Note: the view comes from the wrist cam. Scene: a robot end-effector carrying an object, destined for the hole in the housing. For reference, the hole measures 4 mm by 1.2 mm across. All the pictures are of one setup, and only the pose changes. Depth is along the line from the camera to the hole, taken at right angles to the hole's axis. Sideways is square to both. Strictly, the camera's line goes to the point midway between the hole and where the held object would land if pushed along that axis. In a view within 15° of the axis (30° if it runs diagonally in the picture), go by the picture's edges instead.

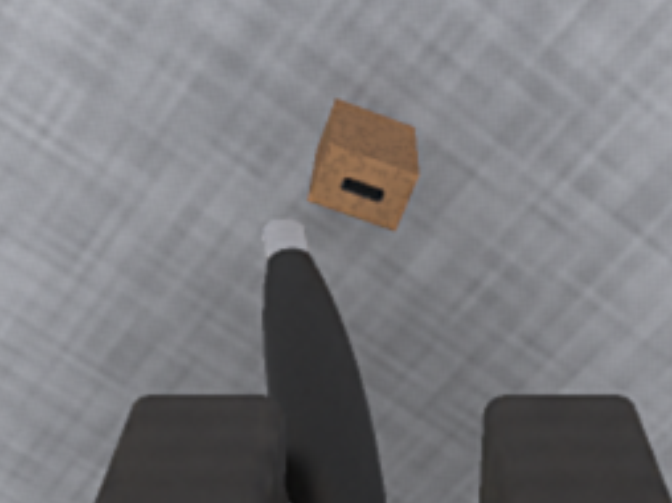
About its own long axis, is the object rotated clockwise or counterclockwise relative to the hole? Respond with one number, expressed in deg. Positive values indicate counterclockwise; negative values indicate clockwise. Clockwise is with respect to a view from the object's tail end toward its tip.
+20.9
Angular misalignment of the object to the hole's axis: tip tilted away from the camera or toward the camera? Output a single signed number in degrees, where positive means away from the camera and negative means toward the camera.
-2.3
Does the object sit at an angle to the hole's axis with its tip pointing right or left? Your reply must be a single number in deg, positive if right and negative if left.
-10.7

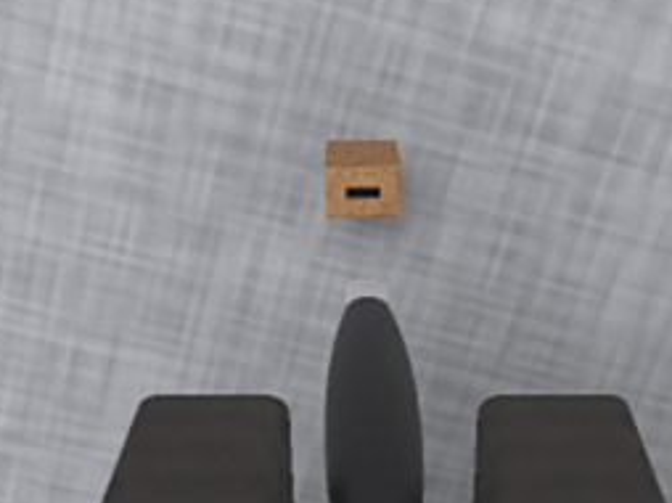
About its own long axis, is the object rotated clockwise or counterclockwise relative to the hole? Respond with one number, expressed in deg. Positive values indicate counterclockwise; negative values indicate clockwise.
0.0
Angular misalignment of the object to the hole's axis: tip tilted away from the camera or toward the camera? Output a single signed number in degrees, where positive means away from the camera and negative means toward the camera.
0.0
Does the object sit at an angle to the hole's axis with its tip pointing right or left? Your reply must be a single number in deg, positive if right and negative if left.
0.0

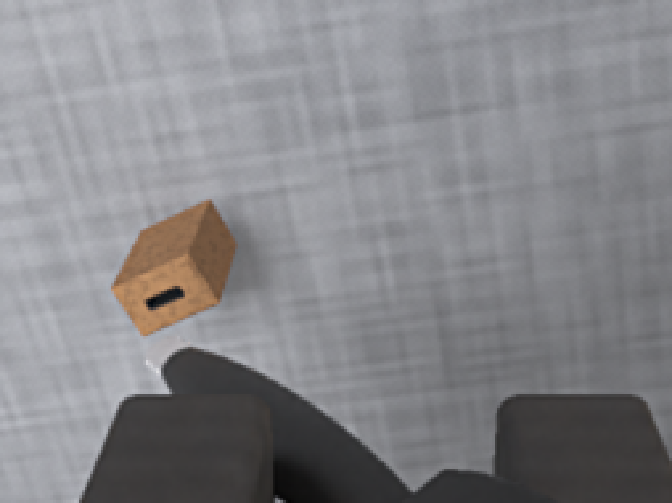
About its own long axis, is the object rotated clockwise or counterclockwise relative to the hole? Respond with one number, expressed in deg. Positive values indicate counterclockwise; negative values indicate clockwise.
-1.2
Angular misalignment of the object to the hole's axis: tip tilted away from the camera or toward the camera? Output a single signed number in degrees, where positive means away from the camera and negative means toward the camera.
+26.3
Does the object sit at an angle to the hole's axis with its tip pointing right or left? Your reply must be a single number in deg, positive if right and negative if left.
-19.8
